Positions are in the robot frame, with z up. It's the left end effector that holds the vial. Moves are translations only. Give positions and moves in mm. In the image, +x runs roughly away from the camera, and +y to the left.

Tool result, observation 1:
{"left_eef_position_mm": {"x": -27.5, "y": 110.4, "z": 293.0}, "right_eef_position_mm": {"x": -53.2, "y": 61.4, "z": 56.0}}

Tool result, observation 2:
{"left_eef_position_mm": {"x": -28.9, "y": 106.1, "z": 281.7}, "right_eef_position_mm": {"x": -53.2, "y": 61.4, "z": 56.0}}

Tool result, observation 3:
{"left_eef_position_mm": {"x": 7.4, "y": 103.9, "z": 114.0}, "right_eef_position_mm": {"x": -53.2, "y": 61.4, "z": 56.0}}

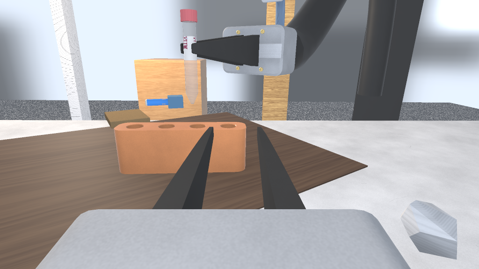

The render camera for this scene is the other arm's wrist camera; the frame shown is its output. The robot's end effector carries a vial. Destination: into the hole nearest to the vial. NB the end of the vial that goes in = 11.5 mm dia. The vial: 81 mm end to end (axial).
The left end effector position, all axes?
{"x": 7.4, "y": 103.9, "z": 114.0}
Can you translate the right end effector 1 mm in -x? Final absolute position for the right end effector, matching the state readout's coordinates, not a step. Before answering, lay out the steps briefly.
Now at {"x": -53.2, "y": 61.4, "z": 56.0}
Move by {"x": -1.0, "y": 0.0, "z": 0.0}
x: -53.2 - 1.0 = -54.2
y: 61.4 + 0.0 = 61.4
z: 56.0 + 0.0 = 56.0
Answer: {"x": -54.2, "y": 61.4, "z": 56.0}
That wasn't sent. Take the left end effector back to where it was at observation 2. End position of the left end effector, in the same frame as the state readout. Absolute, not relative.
{"x": -28.9, "y": 106.1, "z": 281.7}
